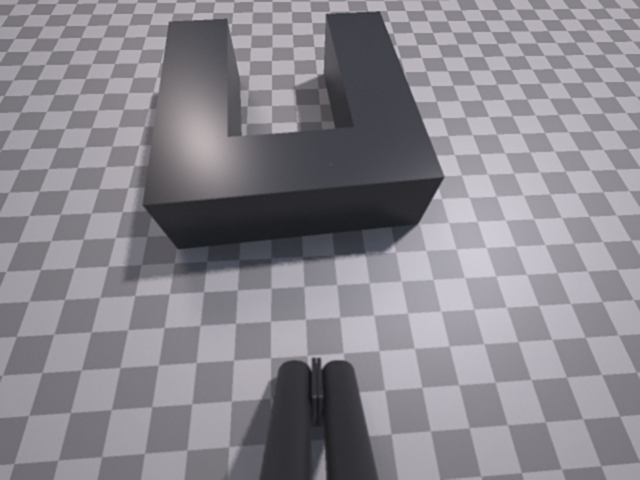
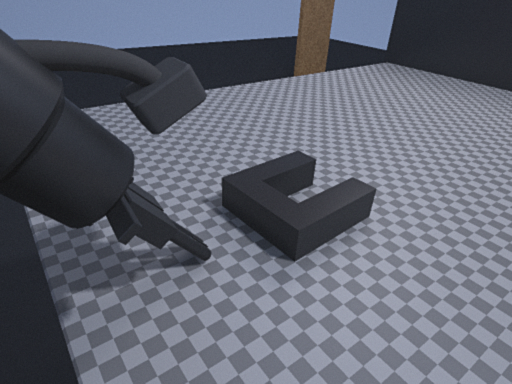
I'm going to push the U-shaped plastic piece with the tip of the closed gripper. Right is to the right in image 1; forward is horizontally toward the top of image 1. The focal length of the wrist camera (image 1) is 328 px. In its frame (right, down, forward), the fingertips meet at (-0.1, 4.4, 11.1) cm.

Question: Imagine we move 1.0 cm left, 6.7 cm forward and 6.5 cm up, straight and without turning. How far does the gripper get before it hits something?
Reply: All the way

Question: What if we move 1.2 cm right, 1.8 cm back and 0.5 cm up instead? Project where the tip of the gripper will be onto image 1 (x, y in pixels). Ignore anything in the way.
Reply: (356, 434)
